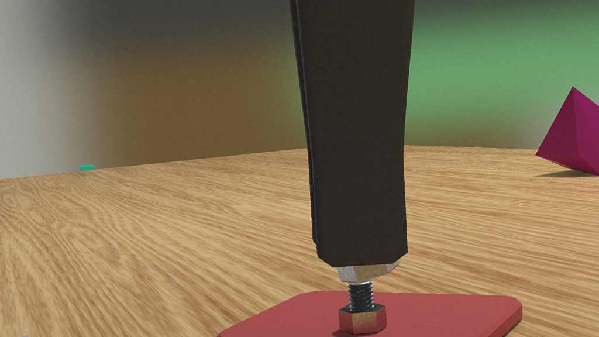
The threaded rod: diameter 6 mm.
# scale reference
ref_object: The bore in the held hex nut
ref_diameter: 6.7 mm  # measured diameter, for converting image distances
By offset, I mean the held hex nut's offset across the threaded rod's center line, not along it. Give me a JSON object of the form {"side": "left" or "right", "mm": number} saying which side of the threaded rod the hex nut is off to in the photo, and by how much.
{"side": "right", "mm": 2}
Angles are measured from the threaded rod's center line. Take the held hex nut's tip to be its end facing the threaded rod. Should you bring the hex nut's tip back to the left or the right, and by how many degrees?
The left, 12°
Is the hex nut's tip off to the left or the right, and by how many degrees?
The right, 12°
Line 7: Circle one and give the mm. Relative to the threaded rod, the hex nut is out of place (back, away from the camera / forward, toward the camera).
Forward, toward the camera, 47 mm
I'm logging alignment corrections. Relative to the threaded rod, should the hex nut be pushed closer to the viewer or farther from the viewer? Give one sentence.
It should be pushed farther from the viewer.
